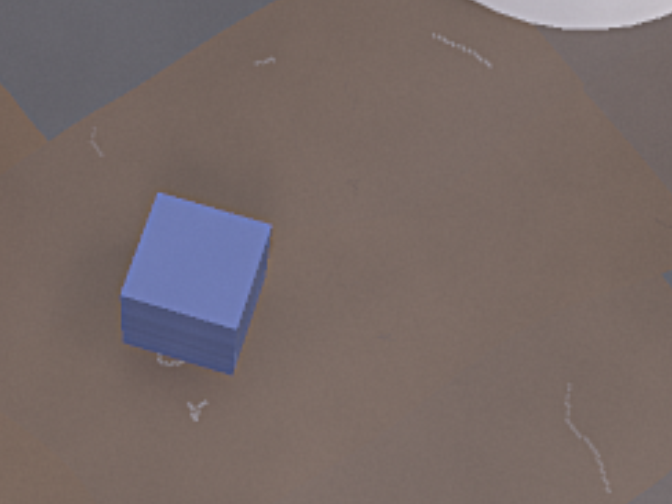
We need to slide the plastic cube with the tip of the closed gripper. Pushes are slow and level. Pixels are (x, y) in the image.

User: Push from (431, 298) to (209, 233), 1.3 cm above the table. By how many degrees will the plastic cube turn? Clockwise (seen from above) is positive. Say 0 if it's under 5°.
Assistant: -54
